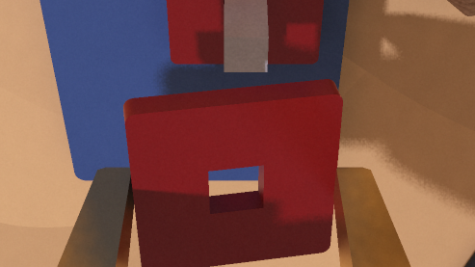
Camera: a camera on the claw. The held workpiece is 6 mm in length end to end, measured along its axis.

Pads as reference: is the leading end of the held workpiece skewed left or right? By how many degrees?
9° left

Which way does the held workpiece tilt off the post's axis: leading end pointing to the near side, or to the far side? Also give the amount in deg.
7° to the far side

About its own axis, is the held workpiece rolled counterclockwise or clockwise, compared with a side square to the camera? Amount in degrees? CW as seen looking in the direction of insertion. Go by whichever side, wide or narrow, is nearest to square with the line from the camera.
11° clockwise

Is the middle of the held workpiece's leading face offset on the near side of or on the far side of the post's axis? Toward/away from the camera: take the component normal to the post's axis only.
Near side

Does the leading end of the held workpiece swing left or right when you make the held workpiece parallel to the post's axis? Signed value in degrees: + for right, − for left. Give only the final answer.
9

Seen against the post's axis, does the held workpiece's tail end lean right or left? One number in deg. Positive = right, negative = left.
9

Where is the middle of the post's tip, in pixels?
(245, 55)

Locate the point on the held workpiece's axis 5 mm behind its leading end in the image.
(235, 187)

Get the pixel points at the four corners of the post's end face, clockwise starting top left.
(223, 37), (268, 37), (267, 72), (224, 72)

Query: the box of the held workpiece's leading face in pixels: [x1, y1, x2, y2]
[121, 77, 336, 256]

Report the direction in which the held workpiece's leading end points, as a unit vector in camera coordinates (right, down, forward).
[-0.16, -0.64, 0.75]

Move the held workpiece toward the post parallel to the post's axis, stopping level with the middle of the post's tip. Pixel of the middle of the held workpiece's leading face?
(232, 45)

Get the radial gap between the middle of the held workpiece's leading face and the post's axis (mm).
4.6
